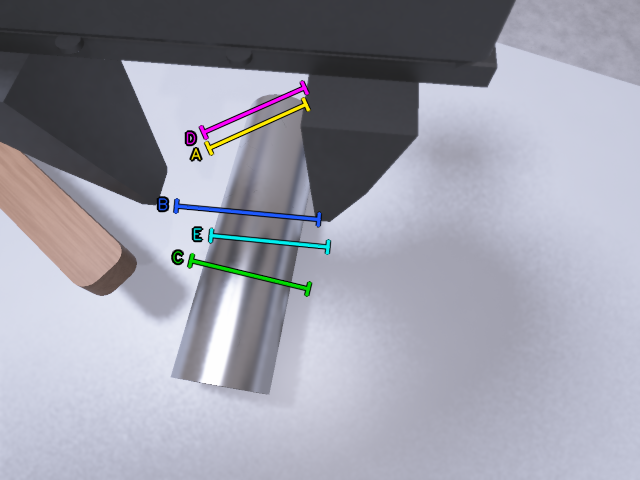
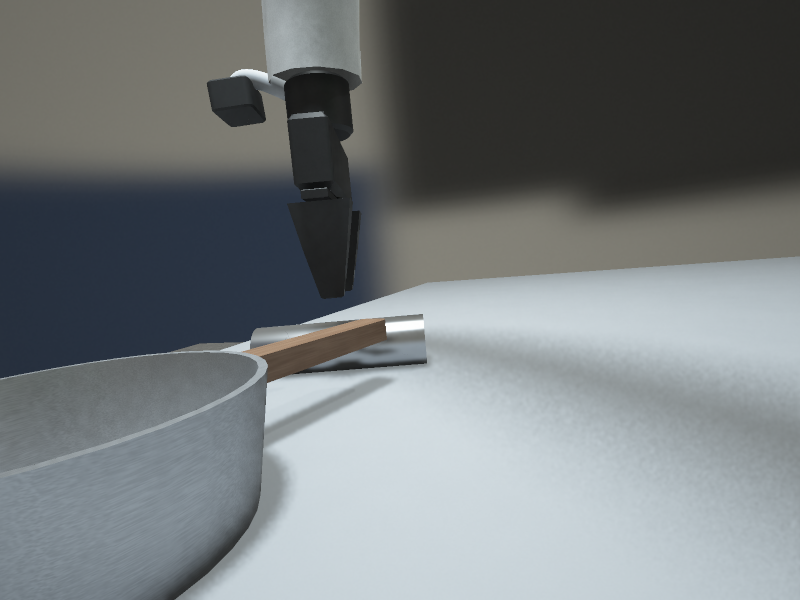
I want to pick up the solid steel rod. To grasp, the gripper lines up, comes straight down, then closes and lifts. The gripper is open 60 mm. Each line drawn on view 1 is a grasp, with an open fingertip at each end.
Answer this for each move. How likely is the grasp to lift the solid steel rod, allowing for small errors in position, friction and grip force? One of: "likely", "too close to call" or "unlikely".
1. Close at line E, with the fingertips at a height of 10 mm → likely
